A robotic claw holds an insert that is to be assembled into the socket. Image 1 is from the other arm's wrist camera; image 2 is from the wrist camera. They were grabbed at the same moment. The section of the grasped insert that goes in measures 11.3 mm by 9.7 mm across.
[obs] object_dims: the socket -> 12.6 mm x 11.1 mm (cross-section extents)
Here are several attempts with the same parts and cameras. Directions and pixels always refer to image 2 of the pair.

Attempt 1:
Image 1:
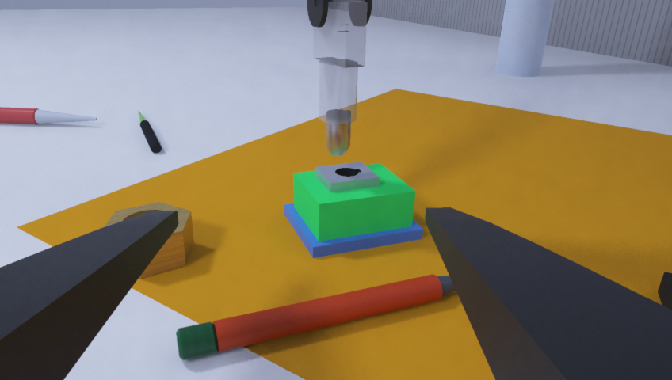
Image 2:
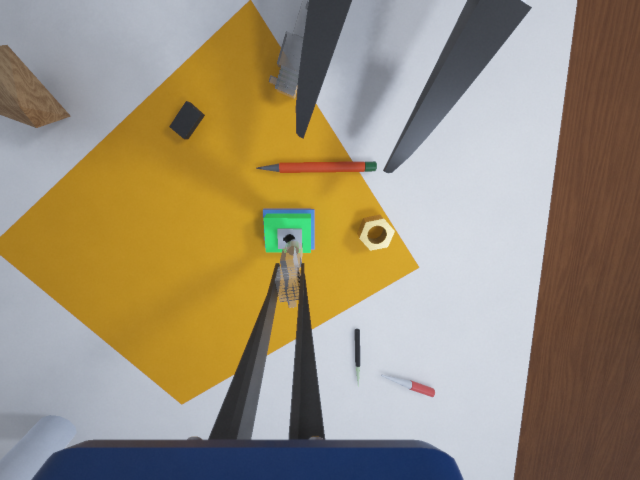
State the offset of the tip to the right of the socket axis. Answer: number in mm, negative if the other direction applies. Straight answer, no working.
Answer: 5.3

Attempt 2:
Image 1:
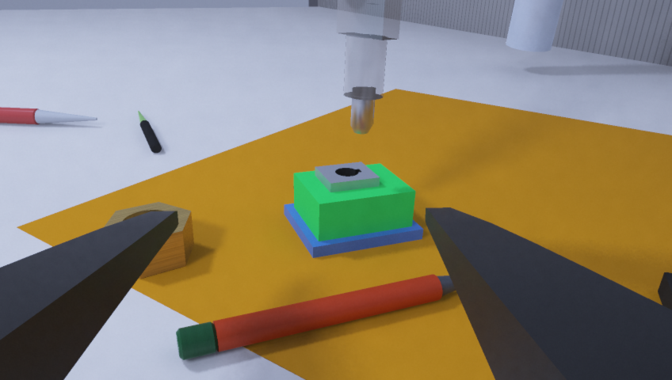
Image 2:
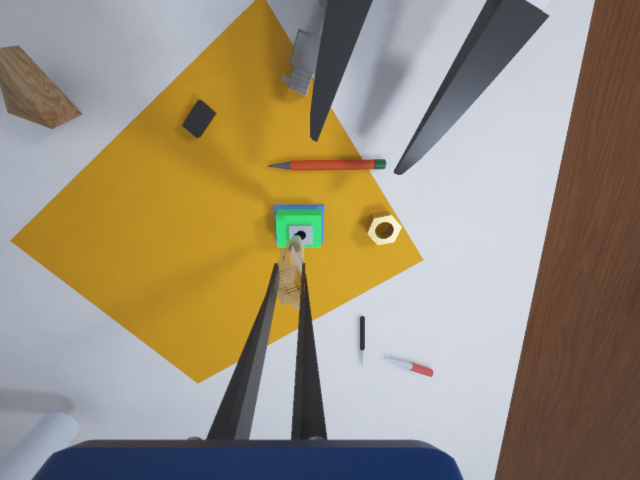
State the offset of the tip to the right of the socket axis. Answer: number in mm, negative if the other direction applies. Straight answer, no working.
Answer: -4.0

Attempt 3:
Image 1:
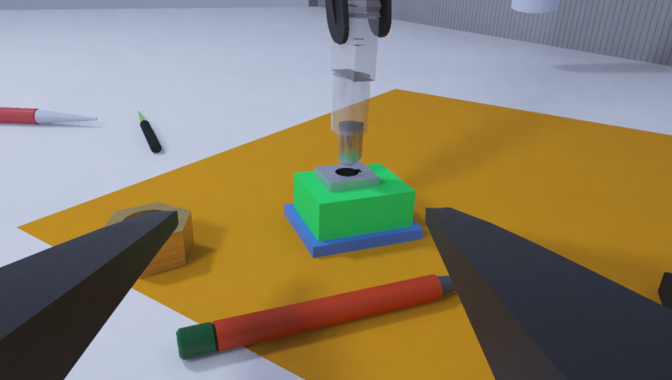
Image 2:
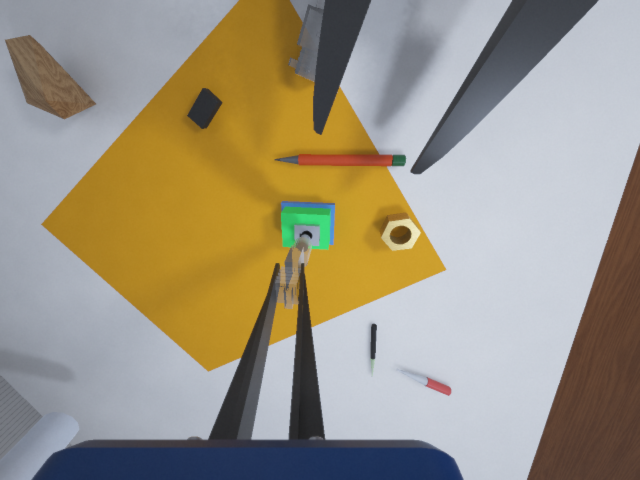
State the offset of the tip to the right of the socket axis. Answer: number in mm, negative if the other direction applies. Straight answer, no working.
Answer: -0.2

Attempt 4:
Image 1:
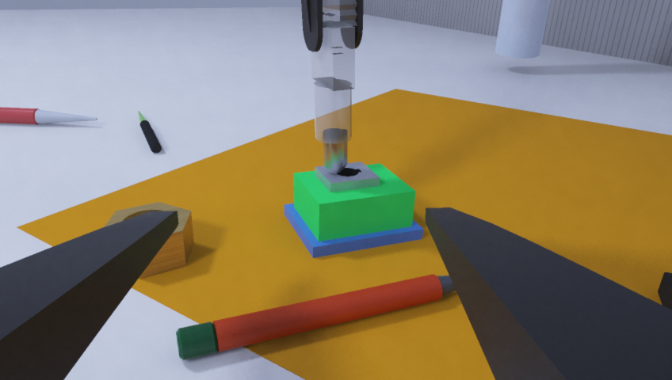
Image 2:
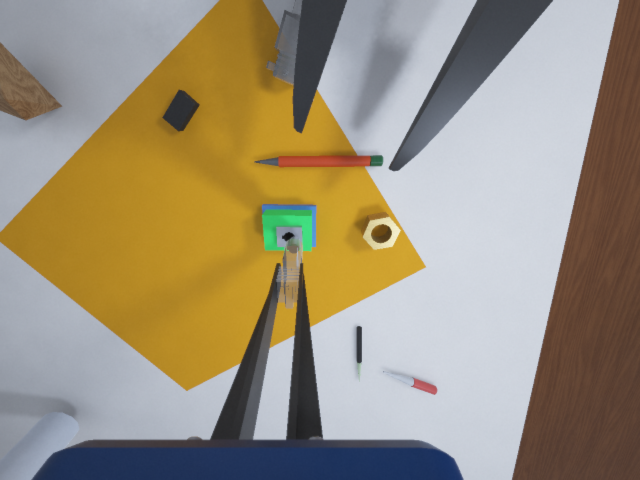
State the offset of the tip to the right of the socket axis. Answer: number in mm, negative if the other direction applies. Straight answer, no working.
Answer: 6.0

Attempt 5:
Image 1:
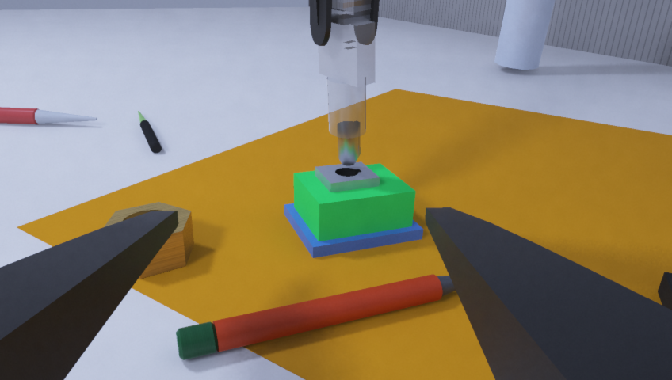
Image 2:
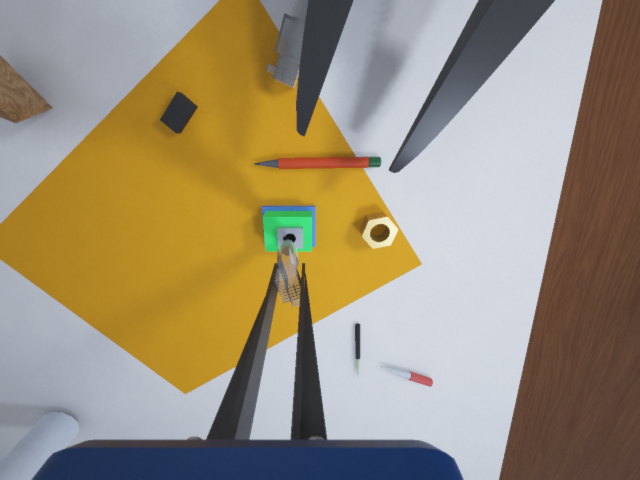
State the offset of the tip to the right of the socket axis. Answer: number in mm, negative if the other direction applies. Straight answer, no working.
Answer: -1.4

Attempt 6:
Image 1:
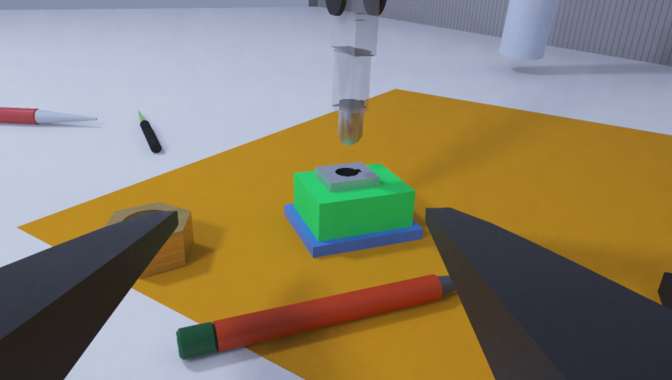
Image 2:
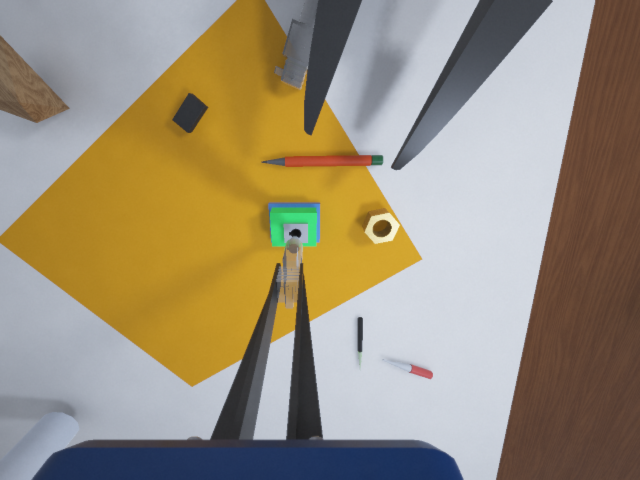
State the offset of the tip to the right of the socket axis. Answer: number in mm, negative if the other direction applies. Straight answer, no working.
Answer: 0.0
